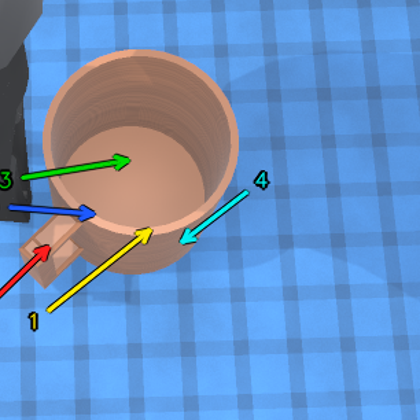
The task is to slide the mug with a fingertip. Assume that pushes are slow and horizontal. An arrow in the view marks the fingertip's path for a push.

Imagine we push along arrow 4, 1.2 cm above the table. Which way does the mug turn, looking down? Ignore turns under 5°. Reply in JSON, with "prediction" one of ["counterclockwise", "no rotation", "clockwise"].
{"prediction": "clockwise"}
